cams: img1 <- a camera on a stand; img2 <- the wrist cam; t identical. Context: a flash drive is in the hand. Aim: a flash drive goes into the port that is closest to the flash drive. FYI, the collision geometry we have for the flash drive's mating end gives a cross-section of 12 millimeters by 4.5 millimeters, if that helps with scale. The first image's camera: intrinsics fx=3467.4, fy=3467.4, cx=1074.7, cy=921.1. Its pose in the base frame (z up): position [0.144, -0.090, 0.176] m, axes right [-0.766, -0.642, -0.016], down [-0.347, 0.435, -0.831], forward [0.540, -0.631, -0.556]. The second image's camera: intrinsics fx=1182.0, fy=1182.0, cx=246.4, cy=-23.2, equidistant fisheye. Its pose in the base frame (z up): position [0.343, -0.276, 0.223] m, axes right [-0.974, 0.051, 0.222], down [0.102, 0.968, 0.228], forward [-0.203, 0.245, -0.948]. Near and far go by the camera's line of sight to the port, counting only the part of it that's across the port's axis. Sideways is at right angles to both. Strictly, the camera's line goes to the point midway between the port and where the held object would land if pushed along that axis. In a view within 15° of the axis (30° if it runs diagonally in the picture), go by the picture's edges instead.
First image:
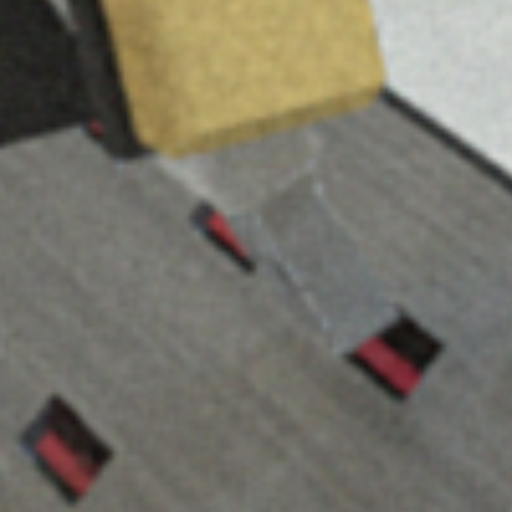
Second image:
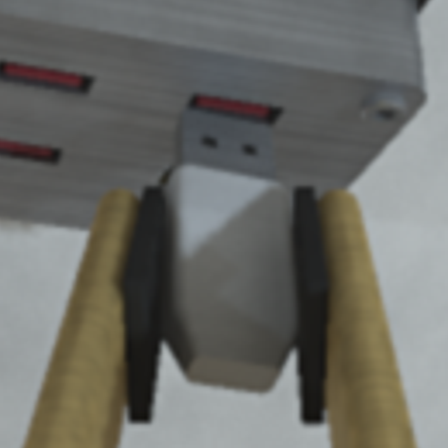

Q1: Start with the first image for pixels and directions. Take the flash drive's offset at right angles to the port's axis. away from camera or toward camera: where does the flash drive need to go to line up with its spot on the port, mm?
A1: toward camera, 2 mm

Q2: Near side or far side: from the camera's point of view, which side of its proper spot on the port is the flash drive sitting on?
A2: Far side

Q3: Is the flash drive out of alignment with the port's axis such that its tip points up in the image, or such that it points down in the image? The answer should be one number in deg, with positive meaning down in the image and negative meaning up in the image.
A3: +19

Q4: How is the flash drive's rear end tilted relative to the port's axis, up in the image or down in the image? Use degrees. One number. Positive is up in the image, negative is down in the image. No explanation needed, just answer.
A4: +19

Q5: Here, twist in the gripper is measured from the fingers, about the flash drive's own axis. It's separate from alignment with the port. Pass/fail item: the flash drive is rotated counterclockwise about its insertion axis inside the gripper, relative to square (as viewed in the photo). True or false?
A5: False

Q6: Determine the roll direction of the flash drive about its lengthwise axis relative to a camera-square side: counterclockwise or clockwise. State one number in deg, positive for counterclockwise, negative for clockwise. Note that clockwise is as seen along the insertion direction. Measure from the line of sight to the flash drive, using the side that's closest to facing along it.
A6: +9
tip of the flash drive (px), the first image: (340, 312)
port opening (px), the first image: (384, 343)
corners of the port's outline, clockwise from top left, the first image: (368, 281), (447, 345), (399, 407), (323, 341)
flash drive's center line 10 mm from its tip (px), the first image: (260, 188)
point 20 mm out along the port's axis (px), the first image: (154, 170)
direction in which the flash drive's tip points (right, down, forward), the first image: [0.37, 0.68, 0.63]
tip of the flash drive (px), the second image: (222, 128)
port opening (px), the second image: (234, 110)
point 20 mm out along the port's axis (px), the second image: (235, 250)
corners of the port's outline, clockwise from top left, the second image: (194, 93), (286, 108), (273, 126), (183, 111)
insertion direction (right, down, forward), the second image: [-0.01, -0.80, 0.60]
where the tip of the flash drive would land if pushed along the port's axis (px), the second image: (222, 108)
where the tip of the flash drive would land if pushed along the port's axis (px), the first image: (373, 336)

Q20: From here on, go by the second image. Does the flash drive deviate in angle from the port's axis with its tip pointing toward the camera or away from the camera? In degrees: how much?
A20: away, 19°

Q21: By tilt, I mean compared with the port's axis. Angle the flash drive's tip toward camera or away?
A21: toward
